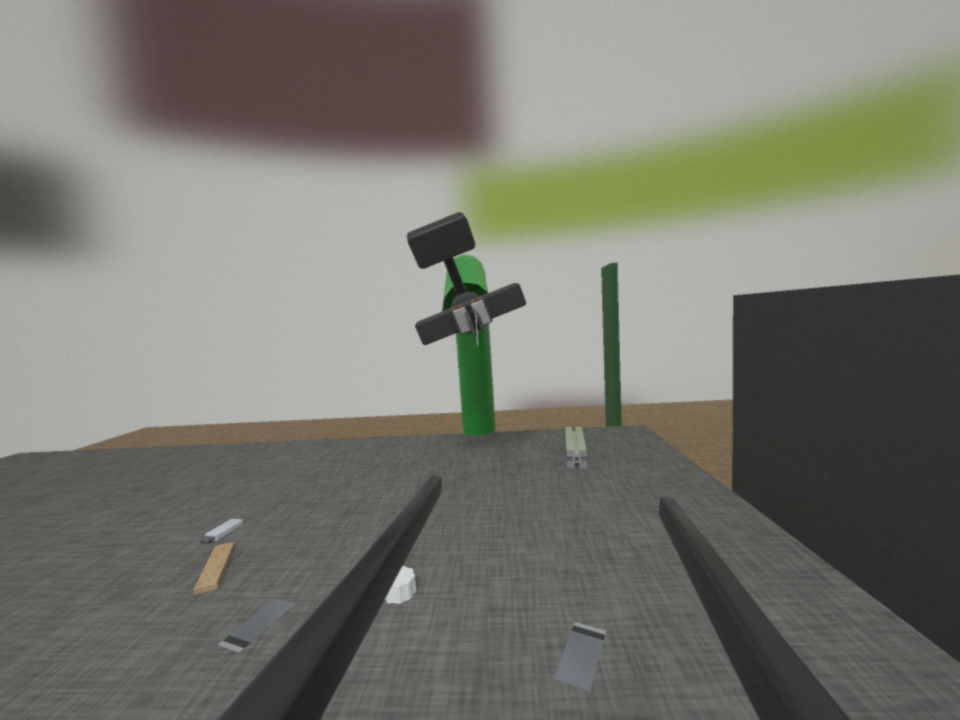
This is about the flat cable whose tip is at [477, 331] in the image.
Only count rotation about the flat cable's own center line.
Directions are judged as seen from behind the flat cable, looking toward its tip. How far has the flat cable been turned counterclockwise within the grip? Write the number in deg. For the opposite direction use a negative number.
+19
